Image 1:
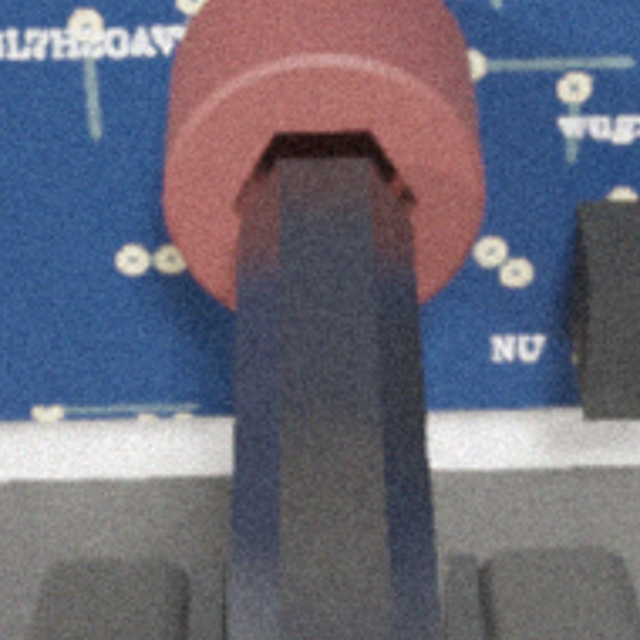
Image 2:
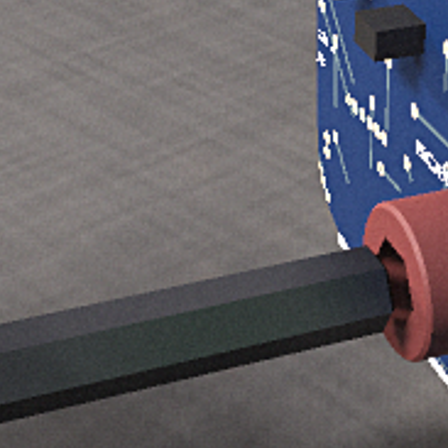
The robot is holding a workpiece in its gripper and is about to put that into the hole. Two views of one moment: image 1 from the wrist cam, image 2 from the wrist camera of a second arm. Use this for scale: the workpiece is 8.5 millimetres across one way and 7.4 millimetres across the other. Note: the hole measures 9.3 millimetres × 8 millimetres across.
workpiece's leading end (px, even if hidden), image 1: (325, 221)
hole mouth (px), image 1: (324, 204)
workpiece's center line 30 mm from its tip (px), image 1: (335, 618)
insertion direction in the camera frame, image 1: [-0.01, -0.67, 0.74]
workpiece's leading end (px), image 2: (379, 287)
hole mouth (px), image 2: (393, 284)
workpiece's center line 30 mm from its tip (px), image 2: (70, 357)
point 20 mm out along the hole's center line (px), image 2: (194, 328)
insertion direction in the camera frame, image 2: [0.92, -0.24, 0.32]
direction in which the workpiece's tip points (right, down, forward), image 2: [0.92, -0.24, 0.32]
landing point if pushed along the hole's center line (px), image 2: (393, 284)
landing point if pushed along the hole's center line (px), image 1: (324, 205)

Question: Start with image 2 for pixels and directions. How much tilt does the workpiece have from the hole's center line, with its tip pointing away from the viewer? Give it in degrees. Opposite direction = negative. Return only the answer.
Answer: 0

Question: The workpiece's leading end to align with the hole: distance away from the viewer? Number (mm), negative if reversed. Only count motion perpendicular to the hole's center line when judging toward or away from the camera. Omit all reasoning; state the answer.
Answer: 0
